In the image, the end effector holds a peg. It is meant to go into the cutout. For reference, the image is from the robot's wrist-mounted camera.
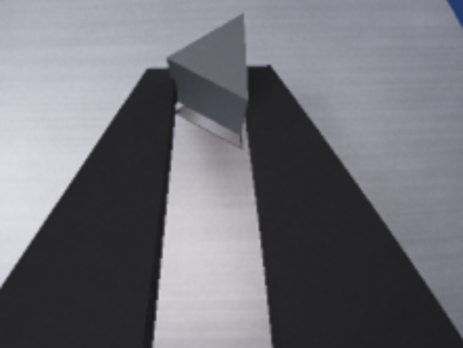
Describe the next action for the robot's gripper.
It's lined up and straight, so guide it straight in.
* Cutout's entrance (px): [218, 111]
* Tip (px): [218, 100]
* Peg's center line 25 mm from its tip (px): [219, 62]
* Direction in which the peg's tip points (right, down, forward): [0.10, 0.27, 0.96]

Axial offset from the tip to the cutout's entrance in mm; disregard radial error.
Unclear when looking along the axis: roughly 3 to 18 mm. A side view would settle it.
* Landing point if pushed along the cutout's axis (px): [218, 110]
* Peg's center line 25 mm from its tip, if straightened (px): [219, 62]
